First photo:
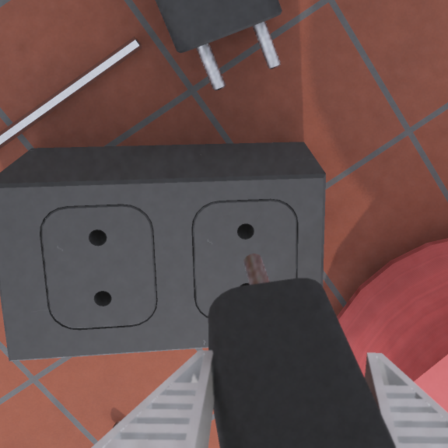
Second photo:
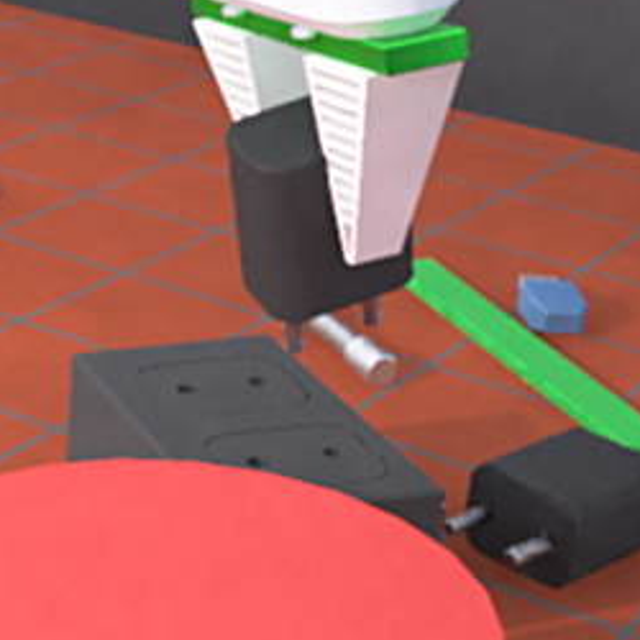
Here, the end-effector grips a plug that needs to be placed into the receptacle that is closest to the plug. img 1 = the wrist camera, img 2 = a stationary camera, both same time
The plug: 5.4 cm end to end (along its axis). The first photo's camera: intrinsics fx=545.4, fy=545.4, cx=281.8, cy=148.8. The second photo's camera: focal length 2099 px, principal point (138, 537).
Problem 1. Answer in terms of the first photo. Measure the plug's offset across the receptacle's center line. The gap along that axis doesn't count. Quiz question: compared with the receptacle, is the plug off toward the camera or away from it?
Toward it
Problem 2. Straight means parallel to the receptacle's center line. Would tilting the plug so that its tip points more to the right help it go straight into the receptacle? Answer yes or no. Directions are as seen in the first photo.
yes
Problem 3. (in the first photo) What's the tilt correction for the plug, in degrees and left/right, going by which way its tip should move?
6° right
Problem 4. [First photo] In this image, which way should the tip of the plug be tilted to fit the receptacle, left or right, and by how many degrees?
Right, 6 degrees
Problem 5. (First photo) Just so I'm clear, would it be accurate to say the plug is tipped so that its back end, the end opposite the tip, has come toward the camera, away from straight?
No
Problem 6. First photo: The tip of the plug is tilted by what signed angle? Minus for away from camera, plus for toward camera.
+16°
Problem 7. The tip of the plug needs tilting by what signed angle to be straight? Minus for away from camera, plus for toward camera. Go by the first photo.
-16°
